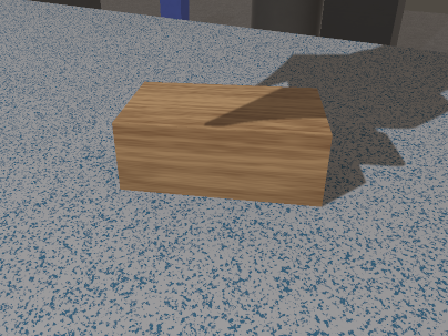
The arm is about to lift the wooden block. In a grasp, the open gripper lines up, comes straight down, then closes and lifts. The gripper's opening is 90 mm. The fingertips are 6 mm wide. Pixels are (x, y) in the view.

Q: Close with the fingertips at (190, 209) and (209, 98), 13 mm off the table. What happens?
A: It's held firmly, and lifts cleanly.
